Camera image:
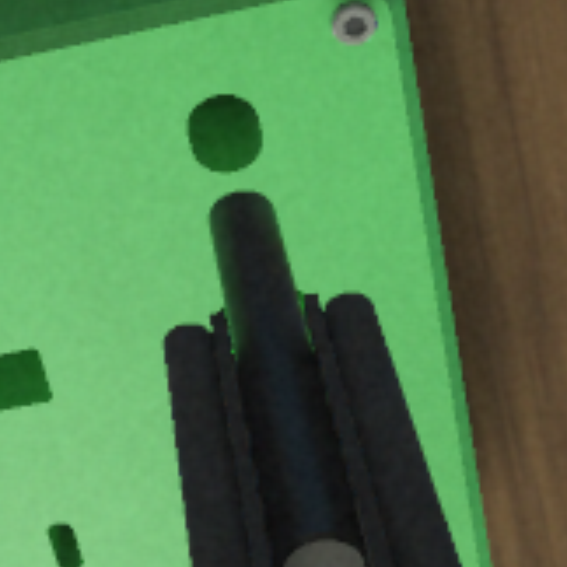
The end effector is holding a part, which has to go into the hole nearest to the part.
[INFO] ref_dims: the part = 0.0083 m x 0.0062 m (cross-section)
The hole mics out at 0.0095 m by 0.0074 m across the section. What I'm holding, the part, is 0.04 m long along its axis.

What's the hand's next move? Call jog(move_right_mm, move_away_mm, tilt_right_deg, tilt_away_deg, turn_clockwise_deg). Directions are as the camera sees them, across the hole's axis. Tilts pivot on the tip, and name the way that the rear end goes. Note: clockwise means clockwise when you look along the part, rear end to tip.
jog(0.2, 0.1, 0, 0, 0)
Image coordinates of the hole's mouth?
[225, 134]
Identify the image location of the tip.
[243, 224]
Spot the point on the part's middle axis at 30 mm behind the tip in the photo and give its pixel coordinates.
[301, 472]
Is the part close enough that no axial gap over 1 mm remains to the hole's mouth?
No
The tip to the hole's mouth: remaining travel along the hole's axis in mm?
15.3 mm
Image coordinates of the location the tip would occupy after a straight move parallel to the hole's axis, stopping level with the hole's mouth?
[222, 134]
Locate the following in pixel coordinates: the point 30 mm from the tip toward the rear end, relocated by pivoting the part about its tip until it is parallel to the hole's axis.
[300, 472]
